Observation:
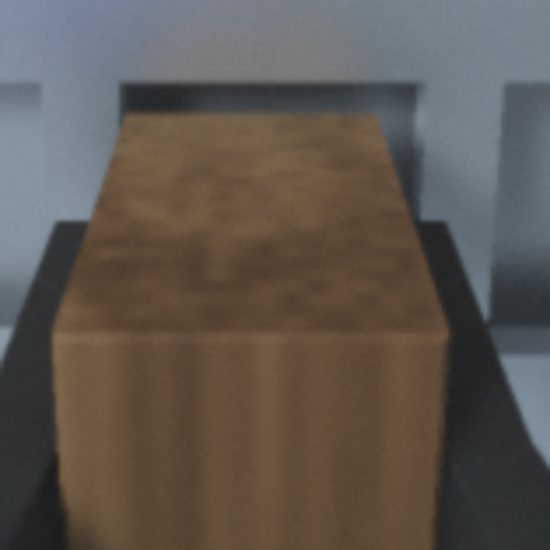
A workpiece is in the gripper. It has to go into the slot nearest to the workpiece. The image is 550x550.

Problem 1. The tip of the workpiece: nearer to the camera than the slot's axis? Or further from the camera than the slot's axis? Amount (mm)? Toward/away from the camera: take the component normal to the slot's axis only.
0.5 mm nearer
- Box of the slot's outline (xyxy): [118, 82, 426, 354]
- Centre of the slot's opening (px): (271, 223)
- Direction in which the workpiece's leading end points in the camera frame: [0.00, -0.28, 0.96]
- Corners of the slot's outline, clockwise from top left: (118, 82), (426, 82), (413, 354), (127, 354)
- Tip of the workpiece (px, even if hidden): (250, 226)
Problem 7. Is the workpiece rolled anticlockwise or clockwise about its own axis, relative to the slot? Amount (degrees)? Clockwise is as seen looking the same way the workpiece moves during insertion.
0°
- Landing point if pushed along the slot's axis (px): (250, 220)
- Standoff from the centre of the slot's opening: 1.8 mm
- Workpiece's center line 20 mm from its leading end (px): (250, 310)
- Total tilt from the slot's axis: 0°
